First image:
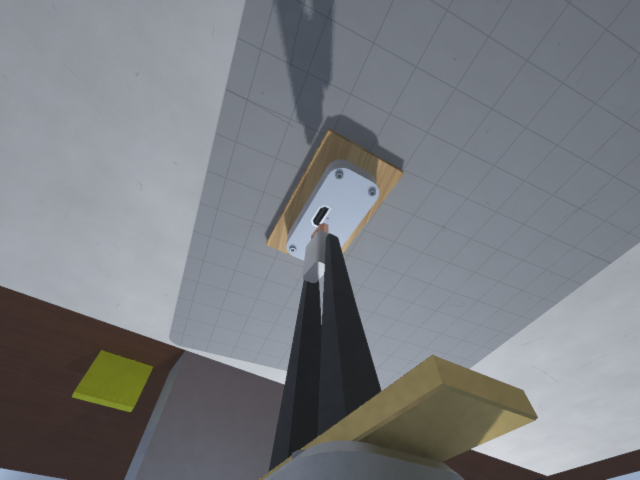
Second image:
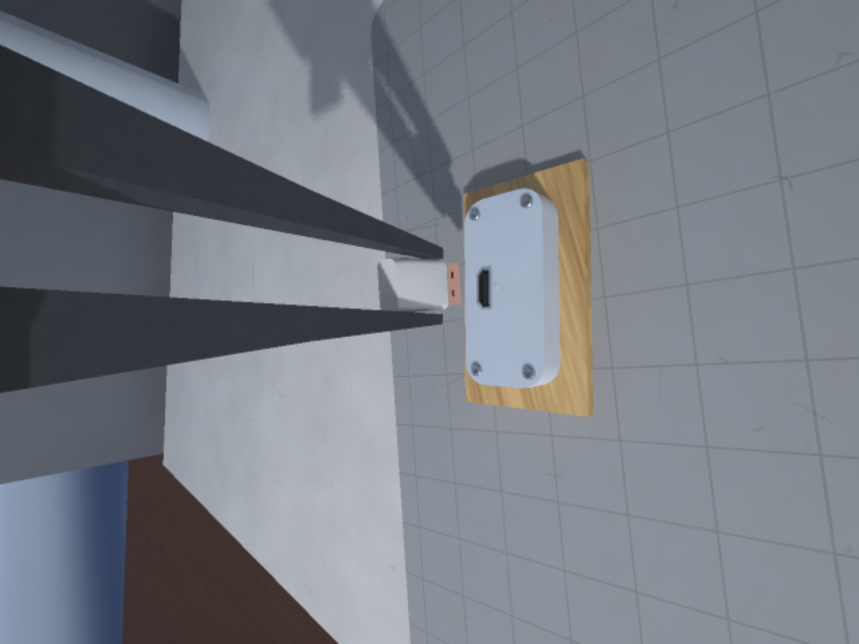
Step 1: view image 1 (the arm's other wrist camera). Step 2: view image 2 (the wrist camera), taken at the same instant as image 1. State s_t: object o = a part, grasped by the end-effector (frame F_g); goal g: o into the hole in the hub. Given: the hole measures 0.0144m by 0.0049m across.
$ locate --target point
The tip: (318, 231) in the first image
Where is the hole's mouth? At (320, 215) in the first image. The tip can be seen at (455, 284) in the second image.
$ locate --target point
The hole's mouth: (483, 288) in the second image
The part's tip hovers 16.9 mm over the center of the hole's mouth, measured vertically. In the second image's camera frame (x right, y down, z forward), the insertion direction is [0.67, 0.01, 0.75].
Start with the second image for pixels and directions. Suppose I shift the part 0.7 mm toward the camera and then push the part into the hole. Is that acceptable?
Not yet. Swing the part's back end 5.8 deg up in the image, pivoting on its tip. Then make that move, and slide it straight in.
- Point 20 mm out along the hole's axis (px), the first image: (320, 234)
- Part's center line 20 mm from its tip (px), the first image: (316, 255)
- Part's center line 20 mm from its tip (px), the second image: (416, 285)
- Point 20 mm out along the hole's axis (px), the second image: (451, 283)
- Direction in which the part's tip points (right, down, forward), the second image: [0.66, -0.09, 0.74]
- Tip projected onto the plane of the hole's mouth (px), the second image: (482, 288)
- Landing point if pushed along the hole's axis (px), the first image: (318, 215)
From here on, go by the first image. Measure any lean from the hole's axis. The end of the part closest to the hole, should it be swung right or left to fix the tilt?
It should be swung left.
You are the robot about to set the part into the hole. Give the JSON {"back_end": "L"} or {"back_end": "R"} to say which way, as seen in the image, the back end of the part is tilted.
{"back_end": "L"}
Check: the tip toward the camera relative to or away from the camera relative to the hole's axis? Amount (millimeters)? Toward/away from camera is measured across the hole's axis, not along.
0.3 mm toward
